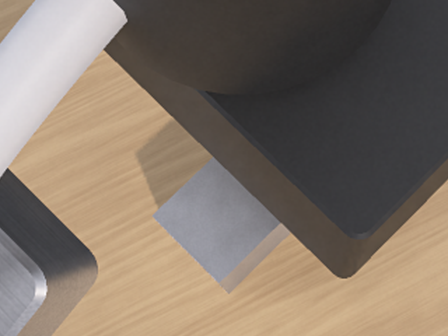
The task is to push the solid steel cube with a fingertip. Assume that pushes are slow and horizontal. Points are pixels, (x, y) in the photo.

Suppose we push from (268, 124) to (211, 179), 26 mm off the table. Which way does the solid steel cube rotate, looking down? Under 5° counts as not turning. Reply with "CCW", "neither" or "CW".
CCW
